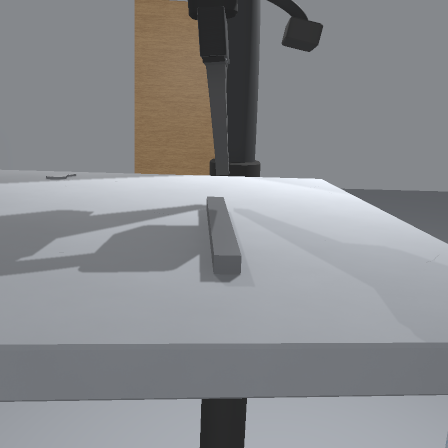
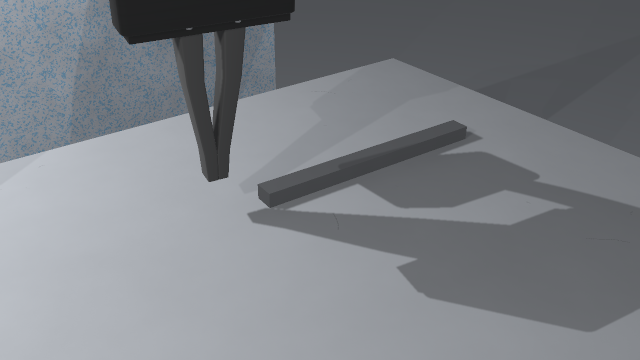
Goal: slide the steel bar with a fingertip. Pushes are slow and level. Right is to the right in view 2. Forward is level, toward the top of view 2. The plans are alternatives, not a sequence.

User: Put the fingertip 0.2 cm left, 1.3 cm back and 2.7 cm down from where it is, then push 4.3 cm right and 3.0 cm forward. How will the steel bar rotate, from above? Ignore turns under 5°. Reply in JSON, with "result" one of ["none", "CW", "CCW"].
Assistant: {"result": "none"}

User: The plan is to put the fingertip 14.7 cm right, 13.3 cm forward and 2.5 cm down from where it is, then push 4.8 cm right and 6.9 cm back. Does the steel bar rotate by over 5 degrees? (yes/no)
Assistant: yes

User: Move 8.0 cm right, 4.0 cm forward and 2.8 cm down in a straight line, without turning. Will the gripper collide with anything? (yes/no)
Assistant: yes

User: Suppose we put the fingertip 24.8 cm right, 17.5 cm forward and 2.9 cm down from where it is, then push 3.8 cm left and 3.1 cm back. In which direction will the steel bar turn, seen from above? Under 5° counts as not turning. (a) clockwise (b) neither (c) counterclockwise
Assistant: b

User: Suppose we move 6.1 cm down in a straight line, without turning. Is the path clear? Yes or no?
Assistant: No

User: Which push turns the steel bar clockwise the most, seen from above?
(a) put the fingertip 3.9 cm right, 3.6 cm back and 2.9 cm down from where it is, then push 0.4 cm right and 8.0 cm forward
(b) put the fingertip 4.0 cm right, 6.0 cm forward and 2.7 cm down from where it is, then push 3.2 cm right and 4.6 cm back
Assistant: (a)

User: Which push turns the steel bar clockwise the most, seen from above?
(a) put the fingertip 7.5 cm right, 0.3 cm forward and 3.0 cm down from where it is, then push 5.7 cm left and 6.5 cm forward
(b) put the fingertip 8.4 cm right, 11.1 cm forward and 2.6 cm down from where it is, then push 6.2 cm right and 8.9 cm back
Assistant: (a)
